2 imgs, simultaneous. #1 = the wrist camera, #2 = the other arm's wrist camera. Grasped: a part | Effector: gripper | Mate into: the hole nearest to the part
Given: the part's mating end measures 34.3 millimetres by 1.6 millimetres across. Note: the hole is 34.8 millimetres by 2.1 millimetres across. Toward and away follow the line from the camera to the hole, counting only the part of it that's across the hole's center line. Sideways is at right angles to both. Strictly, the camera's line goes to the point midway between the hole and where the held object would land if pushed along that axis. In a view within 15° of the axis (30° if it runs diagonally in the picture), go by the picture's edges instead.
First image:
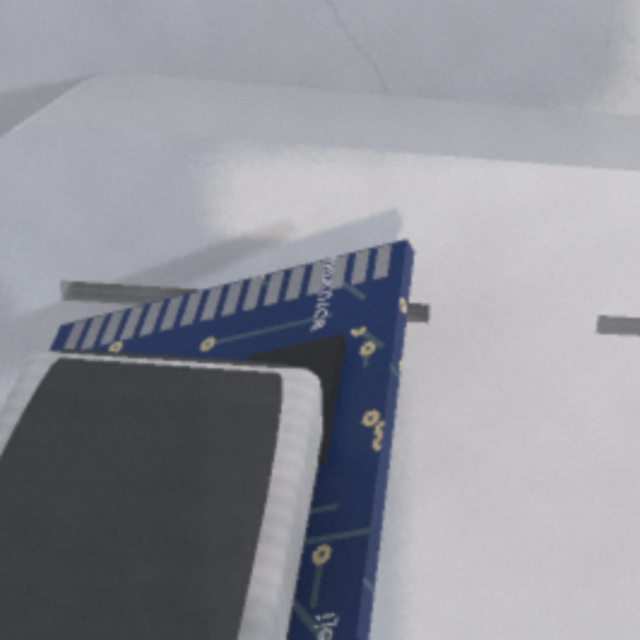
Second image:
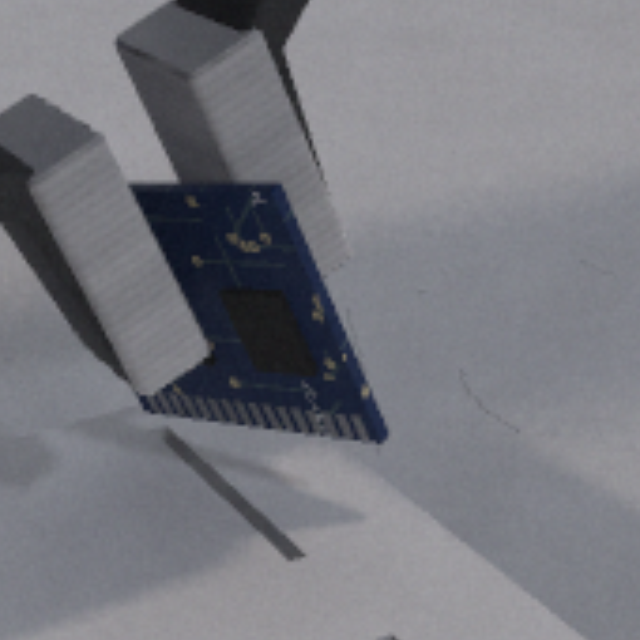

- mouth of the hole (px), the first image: (248, 302)
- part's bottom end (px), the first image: (231, 287)
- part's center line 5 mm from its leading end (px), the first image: (217, 332)
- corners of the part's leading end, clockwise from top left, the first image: (61, 323), (407, 237), (415, 249), (72, 334)
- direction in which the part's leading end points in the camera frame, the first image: [0.00, -0.67, 0.74]
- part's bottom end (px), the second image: (260, 423)
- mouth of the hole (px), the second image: (223, 488)
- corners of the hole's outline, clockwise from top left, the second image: (151, 429), (166, 425), (307, 555), (290, 561)
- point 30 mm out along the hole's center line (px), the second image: (212, 240)
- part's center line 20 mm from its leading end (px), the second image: (192, 284)
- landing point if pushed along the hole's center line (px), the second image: (262, 476)
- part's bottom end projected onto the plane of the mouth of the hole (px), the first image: (247, 255)
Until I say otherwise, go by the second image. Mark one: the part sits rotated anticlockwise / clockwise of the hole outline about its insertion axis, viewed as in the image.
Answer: anticlockwise
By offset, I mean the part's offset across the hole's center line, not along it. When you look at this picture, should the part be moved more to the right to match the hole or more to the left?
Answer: left
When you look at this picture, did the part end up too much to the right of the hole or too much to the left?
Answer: right
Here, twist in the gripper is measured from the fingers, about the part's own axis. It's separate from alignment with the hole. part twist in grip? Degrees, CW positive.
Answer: -26°
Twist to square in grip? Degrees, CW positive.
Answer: +26°
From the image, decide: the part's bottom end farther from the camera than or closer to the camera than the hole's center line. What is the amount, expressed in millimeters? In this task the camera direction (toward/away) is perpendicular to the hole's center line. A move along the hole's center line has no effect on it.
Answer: 2.3 mm farther
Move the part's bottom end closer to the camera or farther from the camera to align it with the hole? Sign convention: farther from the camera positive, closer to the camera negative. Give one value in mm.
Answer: -2.3
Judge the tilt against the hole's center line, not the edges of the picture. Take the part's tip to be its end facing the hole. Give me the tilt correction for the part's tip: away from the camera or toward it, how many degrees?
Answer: Toward the camera, 9°
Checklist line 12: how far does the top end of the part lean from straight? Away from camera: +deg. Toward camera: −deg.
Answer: -9°
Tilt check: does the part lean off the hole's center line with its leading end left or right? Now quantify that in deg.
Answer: 20° right
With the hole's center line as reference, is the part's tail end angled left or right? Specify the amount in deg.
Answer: 20° left
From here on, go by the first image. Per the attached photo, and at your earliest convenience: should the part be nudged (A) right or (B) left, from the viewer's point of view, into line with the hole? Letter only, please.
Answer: A
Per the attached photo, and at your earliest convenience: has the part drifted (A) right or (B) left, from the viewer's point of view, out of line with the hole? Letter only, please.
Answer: B
